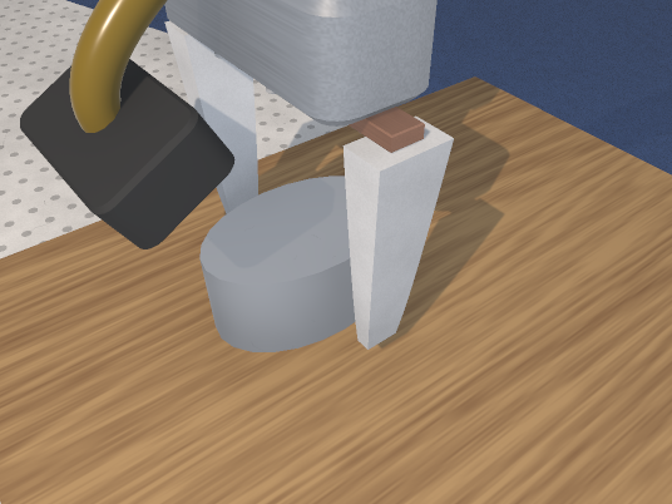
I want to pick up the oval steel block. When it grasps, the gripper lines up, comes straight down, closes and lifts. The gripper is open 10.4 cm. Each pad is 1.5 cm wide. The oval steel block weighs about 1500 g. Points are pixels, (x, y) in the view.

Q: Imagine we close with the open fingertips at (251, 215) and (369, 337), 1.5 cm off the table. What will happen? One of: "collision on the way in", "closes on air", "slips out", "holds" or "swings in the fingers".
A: holds
